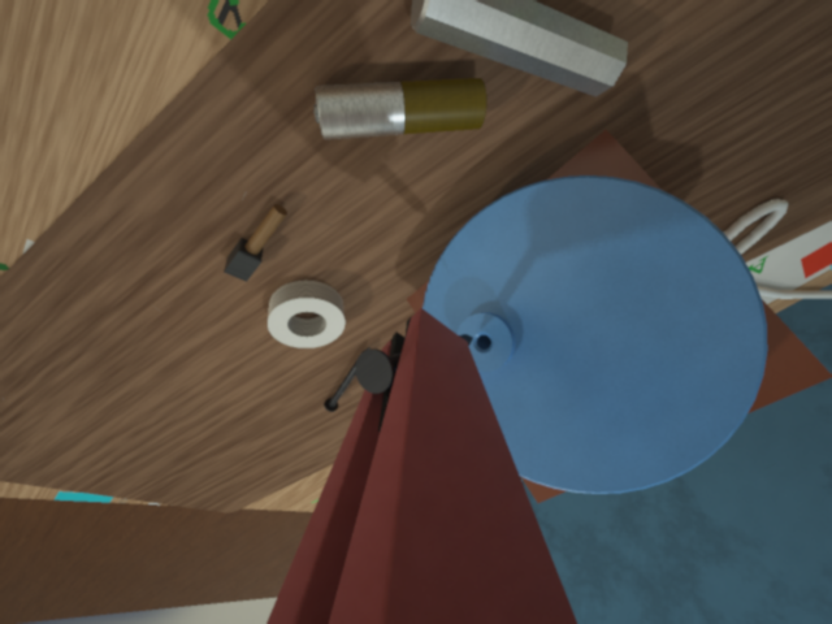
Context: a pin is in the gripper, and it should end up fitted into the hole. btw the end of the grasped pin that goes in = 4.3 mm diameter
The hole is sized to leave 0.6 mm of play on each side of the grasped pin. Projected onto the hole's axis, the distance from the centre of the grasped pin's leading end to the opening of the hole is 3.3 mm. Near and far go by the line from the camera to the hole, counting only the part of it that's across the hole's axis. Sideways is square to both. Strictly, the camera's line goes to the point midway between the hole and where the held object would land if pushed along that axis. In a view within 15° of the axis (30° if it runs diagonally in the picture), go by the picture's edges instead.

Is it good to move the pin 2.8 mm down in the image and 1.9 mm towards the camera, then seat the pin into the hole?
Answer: Yes. It's already straight, so go ahead.
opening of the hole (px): [482, 342]
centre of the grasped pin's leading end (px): [472, 337]
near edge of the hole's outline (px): [489, 340]
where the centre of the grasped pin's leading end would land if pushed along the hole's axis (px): [475, 336]
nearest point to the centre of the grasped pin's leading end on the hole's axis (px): [479, 343]
